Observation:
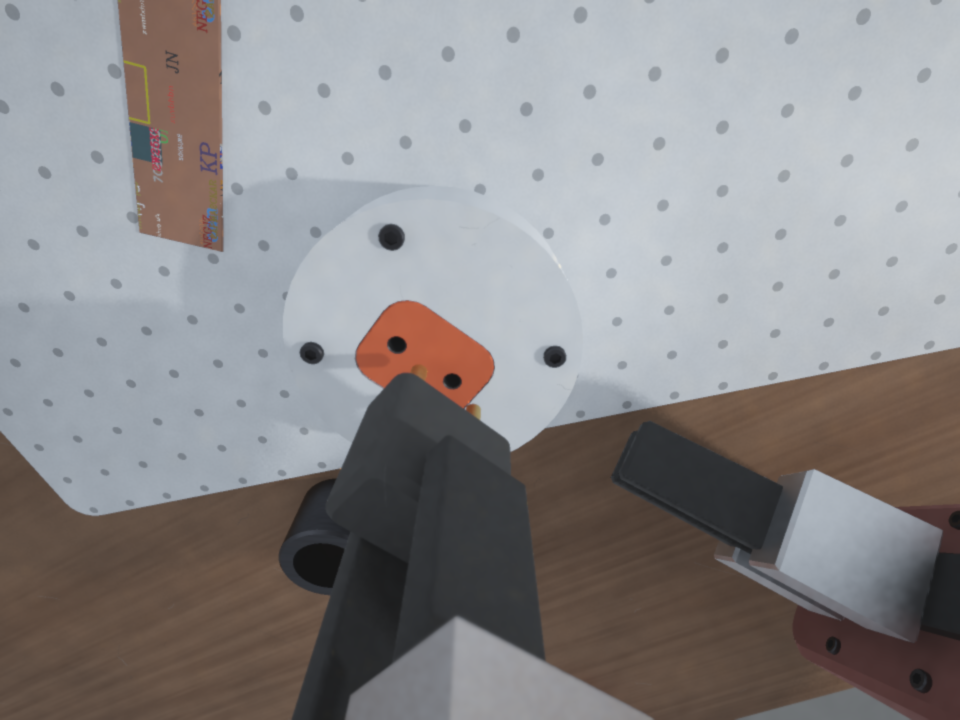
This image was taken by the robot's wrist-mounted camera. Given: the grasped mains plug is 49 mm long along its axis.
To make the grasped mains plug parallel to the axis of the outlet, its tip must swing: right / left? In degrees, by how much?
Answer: 1.7° left
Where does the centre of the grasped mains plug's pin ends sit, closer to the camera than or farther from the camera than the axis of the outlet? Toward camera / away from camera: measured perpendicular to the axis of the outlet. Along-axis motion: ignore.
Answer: farther
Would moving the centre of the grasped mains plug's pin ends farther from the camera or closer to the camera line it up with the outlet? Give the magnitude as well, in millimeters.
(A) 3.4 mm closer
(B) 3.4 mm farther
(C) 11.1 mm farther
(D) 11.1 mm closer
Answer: A
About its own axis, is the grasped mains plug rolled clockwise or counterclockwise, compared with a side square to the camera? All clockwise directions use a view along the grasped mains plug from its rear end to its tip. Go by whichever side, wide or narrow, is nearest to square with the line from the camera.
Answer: clockwise
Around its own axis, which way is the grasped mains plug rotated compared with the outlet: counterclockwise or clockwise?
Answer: clockwise
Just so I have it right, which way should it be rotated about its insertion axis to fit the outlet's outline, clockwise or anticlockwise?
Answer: Anticlockwise
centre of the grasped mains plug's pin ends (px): (447, 390)
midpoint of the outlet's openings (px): (425, 363)
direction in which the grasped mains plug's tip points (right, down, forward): [0.04, -0.49, 0.87]
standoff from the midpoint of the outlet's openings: 6.3 mm
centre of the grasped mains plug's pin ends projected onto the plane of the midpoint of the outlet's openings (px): (448, 378)
